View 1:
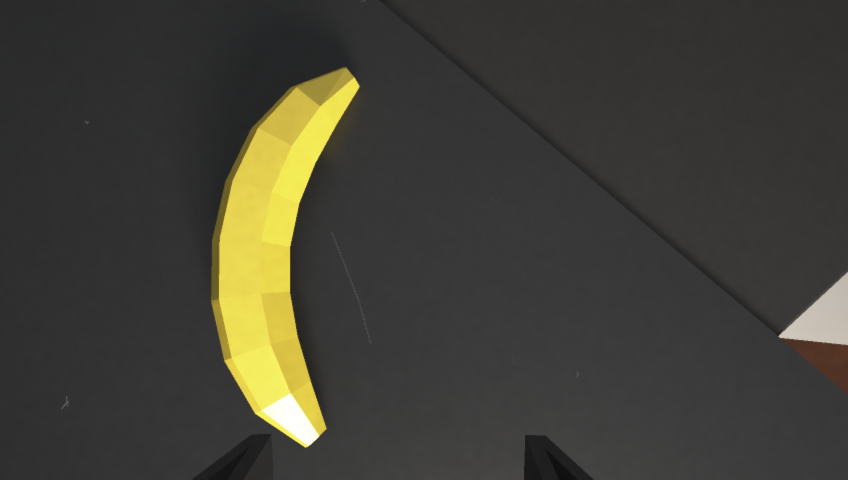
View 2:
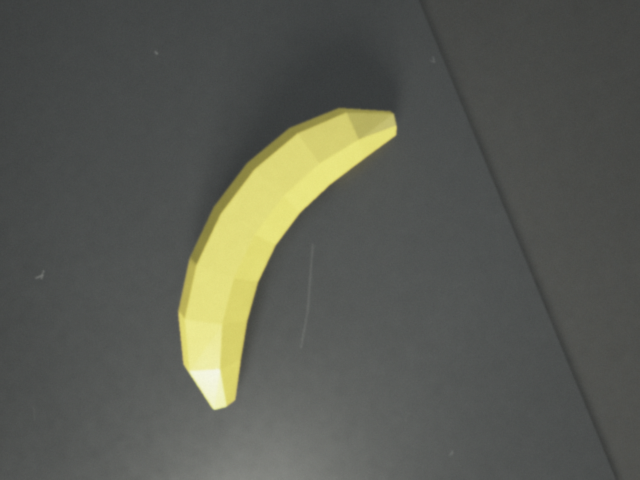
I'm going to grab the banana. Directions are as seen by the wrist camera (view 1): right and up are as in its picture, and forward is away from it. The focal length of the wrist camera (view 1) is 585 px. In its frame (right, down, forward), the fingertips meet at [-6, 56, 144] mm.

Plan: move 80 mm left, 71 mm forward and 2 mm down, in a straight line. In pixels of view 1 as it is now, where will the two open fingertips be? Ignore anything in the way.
[104, 395] and [273, 396]

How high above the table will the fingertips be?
41 mm

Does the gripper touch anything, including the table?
No

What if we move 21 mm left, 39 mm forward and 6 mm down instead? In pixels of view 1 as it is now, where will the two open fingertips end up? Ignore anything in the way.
[237, 436] and [435, 437]
